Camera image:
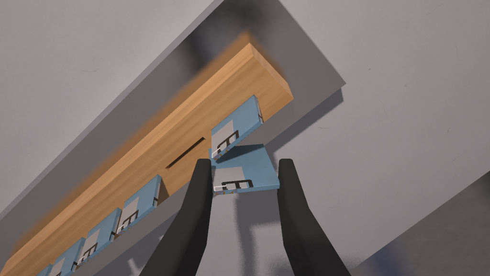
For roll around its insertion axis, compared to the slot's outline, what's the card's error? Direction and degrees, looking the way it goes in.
Clockwise 42.1°

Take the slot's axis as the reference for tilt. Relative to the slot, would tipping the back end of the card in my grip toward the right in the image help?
No

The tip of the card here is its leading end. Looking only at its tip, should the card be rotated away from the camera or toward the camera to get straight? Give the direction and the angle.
Toward the camera, 8.7°

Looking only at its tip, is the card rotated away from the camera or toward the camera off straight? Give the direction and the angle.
Away from the camera, 8.7°

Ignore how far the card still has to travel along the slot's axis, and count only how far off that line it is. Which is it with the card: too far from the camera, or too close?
Too close to the camera, 4.9 mm.

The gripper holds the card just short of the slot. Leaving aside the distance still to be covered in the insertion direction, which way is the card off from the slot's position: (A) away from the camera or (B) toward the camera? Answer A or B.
B

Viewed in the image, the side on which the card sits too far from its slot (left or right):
Right

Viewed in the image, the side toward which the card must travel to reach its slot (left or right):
Left
